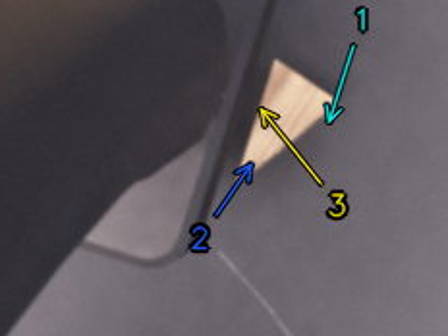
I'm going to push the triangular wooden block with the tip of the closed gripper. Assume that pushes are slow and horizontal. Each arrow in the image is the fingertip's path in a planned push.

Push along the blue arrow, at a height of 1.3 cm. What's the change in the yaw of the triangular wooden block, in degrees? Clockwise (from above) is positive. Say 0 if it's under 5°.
0
